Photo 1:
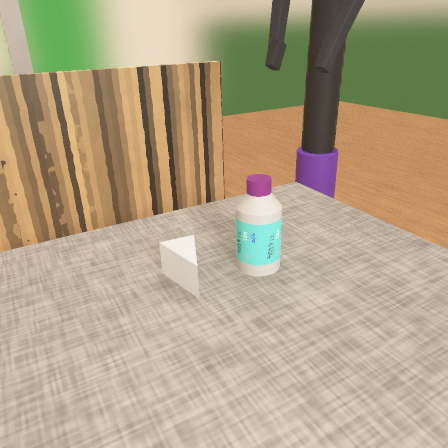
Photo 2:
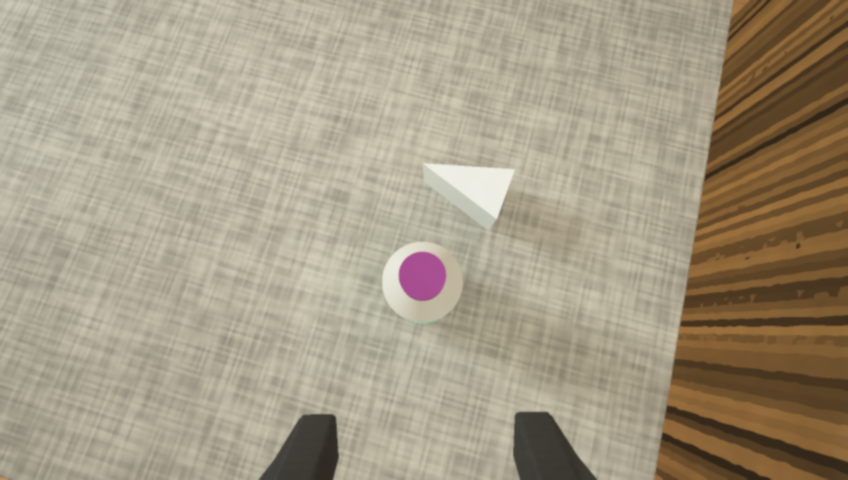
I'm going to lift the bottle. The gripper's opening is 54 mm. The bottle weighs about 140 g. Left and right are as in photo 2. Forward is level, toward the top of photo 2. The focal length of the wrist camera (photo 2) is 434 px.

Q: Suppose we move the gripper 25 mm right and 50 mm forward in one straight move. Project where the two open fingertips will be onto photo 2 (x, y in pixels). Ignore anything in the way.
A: (418, 276) and (581, 274)

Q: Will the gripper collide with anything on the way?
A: No.

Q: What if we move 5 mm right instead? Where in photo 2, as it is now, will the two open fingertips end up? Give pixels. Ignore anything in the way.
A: (352, 437) and (528, 434)

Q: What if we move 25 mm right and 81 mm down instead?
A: (421, 395) and (530, 394)
